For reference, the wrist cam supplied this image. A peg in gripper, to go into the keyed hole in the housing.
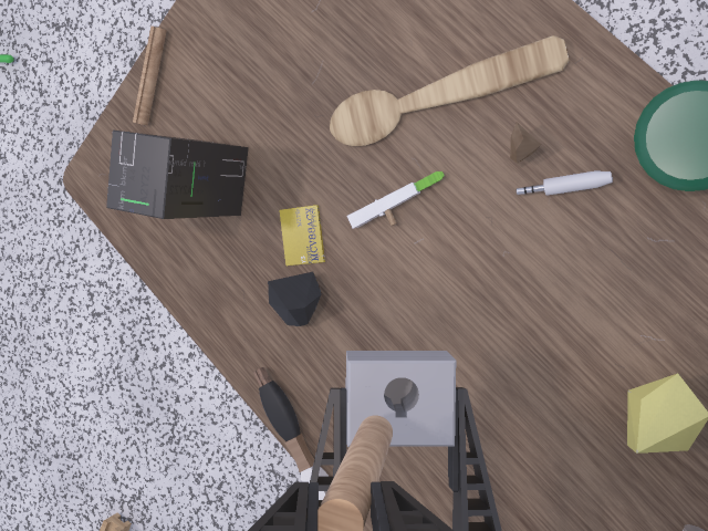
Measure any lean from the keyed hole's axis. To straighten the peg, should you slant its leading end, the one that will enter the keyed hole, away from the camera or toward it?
toward

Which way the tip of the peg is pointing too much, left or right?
It points too much to the right.

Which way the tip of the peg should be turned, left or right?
It should be turned to the left.

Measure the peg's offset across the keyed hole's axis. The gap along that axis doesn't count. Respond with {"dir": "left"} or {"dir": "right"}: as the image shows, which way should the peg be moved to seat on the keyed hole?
{"dir": "right"}

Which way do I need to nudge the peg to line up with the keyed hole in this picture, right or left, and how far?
Right, 9.8 mm

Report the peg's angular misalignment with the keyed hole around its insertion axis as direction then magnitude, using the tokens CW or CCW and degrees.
CW 15

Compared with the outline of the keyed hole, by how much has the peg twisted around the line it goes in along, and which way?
Clockwise, 15°.

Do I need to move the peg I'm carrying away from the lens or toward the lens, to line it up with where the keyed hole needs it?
I need to move it toward the lens.

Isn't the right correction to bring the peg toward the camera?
Yes
